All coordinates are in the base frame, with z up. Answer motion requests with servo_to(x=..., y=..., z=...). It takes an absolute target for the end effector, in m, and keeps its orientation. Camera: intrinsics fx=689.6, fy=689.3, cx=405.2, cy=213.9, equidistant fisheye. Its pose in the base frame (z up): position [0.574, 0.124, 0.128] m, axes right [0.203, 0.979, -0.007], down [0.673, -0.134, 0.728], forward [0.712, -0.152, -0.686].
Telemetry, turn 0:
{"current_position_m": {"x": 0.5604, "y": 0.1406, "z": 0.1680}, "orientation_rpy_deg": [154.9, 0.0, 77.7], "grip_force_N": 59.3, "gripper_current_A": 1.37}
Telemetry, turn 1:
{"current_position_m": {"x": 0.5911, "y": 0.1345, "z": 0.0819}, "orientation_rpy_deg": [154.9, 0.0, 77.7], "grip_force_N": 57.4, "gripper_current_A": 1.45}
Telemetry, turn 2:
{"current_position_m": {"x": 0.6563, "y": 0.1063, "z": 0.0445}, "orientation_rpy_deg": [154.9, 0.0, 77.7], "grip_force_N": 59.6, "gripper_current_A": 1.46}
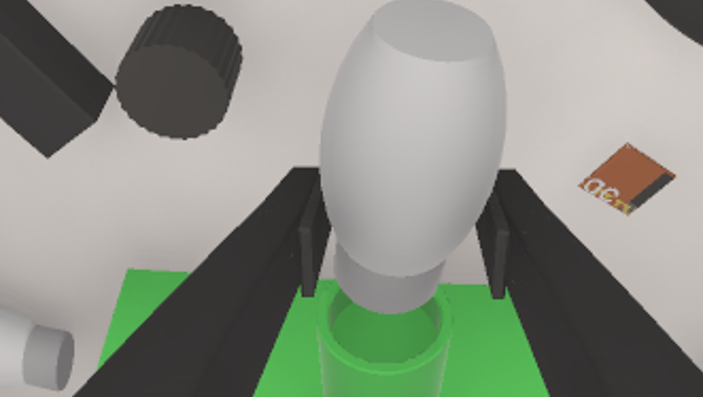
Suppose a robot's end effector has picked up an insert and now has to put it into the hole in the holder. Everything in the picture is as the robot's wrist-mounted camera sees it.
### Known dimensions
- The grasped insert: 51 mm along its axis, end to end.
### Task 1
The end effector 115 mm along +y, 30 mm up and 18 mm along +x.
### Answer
servo_to(x=0.6743, y=0.2213, z=0.0745)

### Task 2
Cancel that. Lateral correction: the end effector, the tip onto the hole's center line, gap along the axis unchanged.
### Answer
servo_to(x=0.6563, y=0.1062, z=0.0482)
